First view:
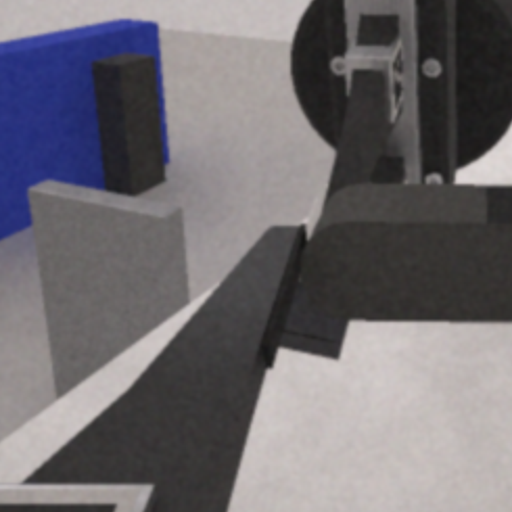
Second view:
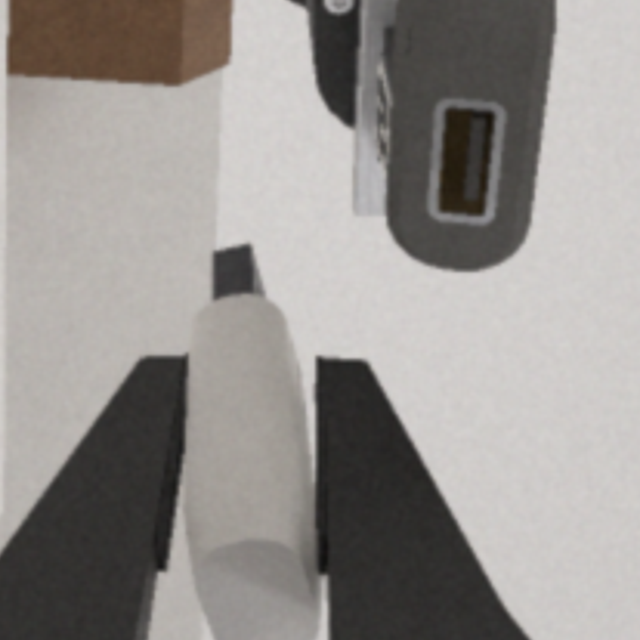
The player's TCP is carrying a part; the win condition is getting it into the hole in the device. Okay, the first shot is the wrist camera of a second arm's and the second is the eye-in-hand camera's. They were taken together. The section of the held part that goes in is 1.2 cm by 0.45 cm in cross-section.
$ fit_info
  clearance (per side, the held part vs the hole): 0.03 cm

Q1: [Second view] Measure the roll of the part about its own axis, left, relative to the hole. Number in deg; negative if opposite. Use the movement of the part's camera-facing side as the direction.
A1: 13.4
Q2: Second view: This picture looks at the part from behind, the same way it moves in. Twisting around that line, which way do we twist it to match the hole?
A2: Clockwise.
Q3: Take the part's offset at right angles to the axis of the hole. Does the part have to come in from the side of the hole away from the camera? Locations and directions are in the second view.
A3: Yes
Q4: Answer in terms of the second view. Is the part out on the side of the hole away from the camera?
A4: Yes
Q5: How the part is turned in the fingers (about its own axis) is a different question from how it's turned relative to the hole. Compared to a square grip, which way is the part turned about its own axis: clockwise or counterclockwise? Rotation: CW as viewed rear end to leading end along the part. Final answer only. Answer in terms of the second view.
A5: Counterclockwise
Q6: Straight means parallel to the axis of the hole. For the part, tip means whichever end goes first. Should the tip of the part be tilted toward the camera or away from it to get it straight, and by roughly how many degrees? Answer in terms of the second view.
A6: Toward the camera, 5.5°
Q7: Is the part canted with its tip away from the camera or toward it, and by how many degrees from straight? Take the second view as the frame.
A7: Tip away from the camera, 5.5°
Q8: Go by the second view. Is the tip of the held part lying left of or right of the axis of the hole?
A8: Left
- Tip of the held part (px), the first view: [306, 345]
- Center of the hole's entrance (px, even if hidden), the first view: [413, 222]
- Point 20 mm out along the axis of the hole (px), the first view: [422, 177]
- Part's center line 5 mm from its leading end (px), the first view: [313, 323]
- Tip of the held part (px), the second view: [244, 289]
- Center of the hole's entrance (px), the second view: [465, 162]
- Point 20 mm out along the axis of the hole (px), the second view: [456, 278]
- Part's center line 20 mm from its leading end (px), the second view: [249, 406]
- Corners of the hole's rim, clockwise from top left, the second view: [444, 106], [496, 110], [485, 217], [436, 212]
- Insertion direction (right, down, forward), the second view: [0.17, -0.46, 0.87]
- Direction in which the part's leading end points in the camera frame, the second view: [-0.07, -0.42, 0.91]
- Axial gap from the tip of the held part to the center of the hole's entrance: 0.6 mm
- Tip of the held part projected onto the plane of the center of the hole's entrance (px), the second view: [245, 286]
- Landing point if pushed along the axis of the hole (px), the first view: [305, 347]
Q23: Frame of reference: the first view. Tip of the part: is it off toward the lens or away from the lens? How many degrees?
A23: Away from the lens, 14.1°
